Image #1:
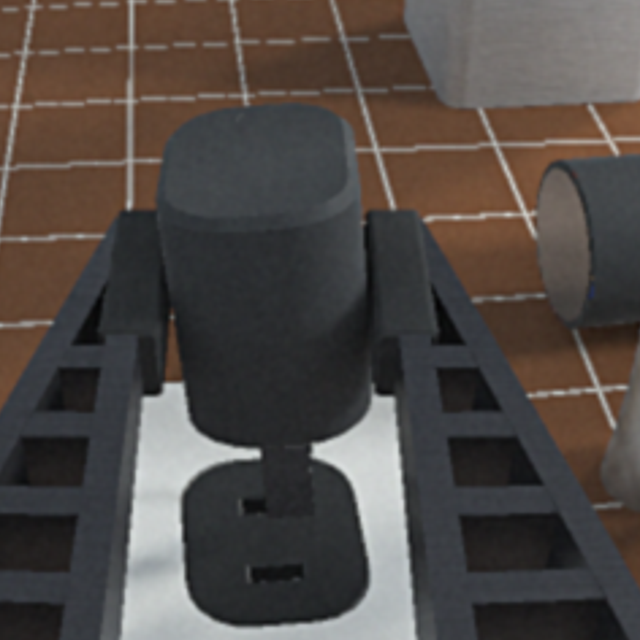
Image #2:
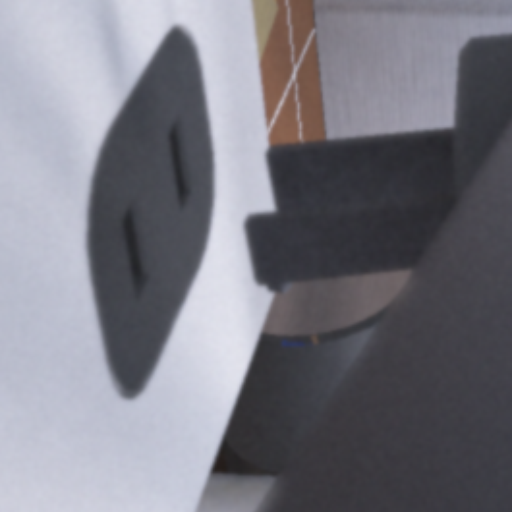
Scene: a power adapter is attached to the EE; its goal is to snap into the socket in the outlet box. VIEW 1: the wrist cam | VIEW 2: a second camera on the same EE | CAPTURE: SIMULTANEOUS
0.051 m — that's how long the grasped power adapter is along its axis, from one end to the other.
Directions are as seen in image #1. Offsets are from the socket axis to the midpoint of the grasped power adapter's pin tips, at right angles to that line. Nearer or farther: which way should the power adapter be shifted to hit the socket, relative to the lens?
Nearer
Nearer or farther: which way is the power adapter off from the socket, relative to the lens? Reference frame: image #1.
Farther
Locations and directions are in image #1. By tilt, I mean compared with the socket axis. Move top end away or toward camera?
toward
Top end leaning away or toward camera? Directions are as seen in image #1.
away
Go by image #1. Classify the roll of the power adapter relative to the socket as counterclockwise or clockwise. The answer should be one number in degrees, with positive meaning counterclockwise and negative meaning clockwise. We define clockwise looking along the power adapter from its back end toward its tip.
-6
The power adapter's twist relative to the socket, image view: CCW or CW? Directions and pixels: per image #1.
CW
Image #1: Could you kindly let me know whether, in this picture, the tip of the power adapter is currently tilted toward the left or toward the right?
The tip is tilted toward the right.
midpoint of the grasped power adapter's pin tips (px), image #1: (291, 484)
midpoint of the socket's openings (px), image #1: (273, 536)
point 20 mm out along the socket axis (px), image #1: (273, 436)
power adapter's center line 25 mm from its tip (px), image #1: (275, 335)
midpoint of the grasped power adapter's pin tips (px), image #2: (260, 213)
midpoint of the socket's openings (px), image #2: (159, 204)
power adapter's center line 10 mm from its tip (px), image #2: (374, 201)
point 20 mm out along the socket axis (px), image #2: (393, 208)
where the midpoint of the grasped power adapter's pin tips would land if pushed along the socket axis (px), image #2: (172, 211)
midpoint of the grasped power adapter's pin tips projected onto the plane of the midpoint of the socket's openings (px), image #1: (290, 520)
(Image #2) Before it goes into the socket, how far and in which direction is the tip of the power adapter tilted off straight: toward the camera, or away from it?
2° toward the camera
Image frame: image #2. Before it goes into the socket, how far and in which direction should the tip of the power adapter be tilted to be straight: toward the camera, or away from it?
2° away from the camera
